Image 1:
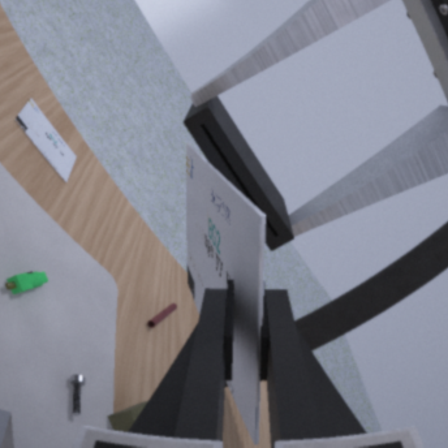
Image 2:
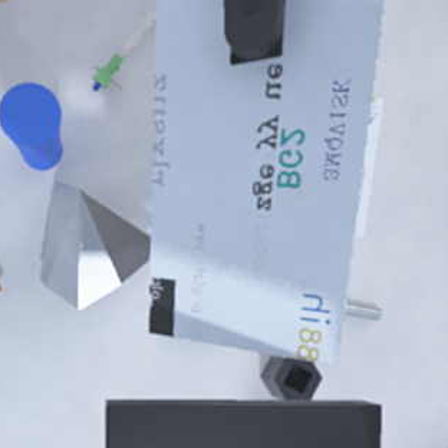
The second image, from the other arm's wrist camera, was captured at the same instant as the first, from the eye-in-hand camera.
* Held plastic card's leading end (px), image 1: (187, 216)
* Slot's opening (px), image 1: (241, 184)
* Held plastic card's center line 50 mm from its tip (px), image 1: (216, 273)
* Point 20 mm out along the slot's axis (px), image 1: (241, 205)
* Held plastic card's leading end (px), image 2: (235, 348)
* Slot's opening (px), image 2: (241, 402)
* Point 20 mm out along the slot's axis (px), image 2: (242, 317)
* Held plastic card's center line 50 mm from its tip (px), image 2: (249, 154)
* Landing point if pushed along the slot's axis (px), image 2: (235, 393)
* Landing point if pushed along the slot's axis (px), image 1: (190, 202)

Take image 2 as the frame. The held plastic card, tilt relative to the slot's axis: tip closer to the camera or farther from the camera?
Farther

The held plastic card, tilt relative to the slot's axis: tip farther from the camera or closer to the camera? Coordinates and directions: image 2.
Farther

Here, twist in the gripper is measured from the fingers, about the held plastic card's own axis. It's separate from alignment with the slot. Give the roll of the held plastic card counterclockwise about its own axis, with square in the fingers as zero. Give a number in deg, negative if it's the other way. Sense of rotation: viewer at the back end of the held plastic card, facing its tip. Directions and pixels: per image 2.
0

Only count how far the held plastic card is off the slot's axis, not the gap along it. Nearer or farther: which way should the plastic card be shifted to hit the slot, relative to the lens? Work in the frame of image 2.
Nearer

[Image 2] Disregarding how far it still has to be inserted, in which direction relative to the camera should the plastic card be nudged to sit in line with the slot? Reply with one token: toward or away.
toward

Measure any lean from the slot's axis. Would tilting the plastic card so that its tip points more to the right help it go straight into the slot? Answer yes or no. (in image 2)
yes

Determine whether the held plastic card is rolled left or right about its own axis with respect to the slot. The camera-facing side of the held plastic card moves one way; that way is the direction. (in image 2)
Left
